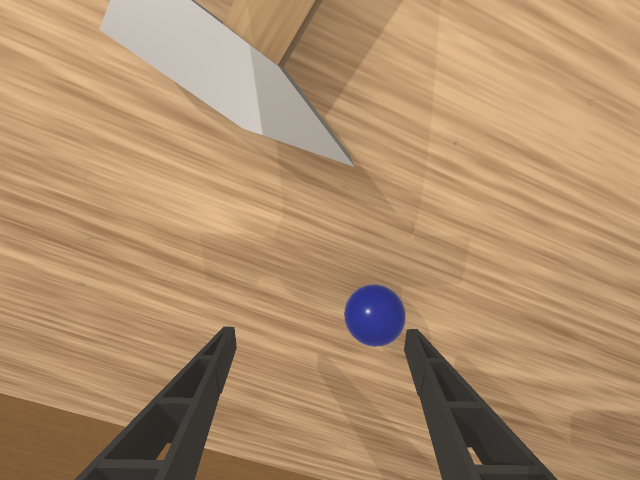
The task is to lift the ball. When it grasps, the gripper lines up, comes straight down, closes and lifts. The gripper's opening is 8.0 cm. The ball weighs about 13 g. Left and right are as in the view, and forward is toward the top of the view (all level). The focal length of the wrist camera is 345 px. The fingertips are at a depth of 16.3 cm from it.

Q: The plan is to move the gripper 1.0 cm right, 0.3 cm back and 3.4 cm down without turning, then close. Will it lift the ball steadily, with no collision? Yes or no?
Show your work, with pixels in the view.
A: Open fingertips: (268, 302) and (409, 304)
Their height above the table: 1.4 cm
Way in: clear.
The fingers overlap it by 2.1 cm from their tips.
Width at the pads: 3.3 cm
Once gripped, the pads press on it head-on.
Weight: about 13 g
Center of mass: (374, 315), 0.5 cm horizontally from the middle of where it's gripped
The pads can hold that.
Answer: Yes

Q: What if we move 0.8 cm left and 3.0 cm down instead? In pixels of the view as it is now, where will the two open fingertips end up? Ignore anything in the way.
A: (234, 301) and (379, 302)
